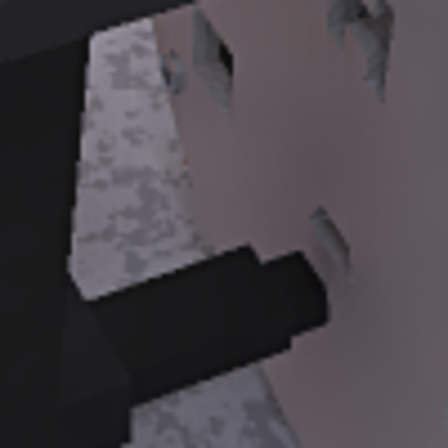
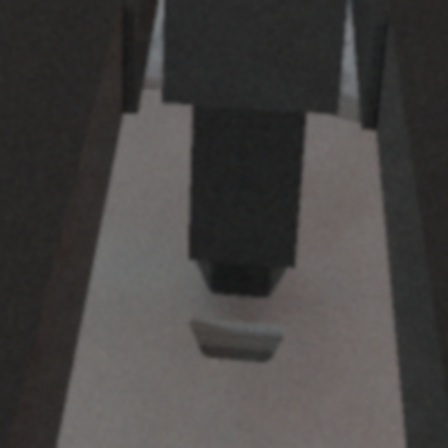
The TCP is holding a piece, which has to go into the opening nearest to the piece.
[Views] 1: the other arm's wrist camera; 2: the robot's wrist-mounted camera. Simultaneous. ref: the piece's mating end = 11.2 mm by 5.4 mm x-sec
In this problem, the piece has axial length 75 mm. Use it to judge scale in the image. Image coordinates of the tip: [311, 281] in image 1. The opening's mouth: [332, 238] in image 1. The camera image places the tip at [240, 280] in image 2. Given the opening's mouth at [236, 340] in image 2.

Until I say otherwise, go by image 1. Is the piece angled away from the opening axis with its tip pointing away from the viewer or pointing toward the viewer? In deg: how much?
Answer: away, 1°

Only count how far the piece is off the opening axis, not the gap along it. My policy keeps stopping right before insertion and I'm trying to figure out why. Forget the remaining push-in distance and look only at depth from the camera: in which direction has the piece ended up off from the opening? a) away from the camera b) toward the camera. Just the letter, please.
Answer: a

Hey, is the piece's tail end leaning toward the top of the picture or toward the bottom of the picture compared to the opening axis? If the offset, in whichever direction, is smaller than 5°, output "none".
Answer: none

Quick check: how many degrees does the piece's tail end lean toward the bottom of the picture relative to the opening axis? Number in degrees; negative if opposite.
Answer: 1

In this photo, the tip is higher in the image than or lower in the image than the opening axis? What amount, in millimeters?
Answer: lower, 4.2 mm

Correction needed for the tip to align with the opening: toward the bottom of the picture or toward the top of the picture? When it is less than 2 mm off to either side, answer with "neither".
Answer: up
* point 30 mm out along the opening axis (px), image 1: [114, 314]
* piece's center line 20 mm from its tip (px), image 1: [171, 332]
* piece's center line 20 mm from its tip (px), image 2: [247, 146]
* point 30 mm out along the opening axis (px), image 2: [251, 129]
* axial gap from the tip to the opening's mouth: 2.3 mm
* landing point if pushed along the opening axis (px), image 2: [239, 294]
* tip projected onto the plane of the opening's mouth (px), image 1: [327, 275]

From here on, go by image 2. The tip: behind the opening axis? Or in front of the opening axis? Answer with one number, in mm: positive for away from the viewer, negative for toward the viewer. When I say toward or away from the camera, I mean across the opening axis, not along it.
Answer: 7.2

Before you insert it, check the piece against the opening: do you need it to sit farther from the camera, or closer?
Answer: Closer

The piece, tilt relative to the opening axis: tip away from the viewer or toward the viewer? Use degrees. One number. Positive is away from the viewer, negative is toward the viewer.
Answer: 0
